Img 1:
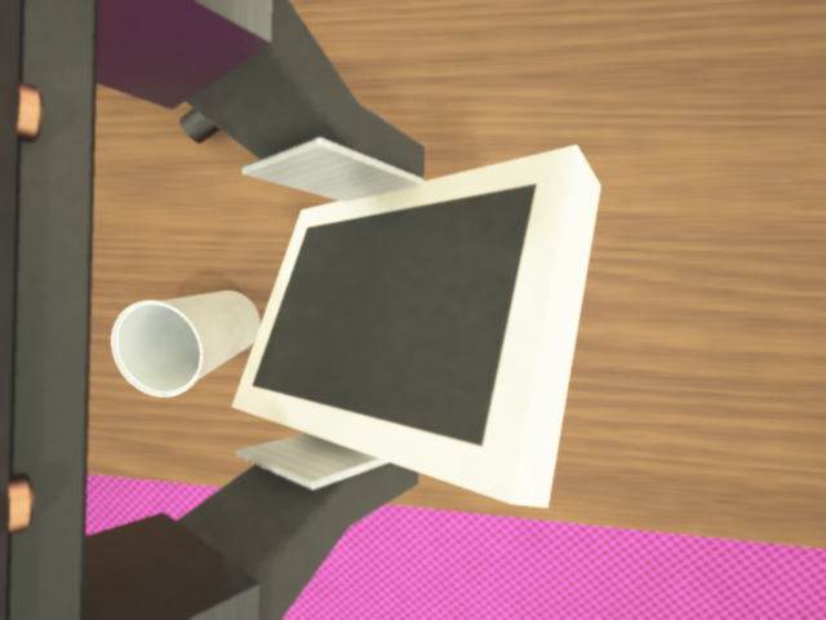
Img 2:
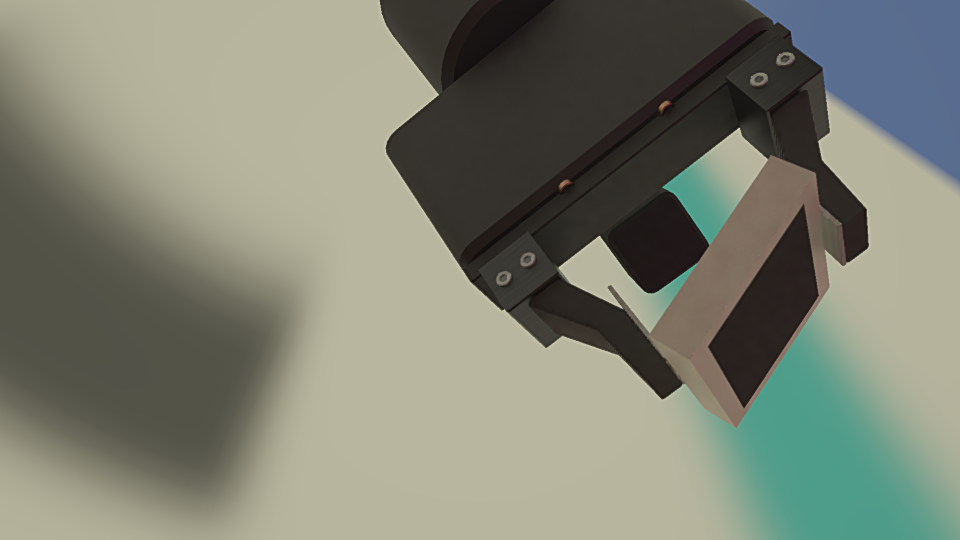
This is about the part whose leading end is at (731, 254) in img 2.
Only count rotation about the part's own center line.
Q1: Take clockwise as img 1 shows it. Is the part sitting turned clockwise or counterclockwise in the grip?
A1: Clockwise
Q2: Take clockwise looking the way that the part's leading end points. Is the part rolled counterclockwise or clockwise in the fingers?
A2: Clockwise
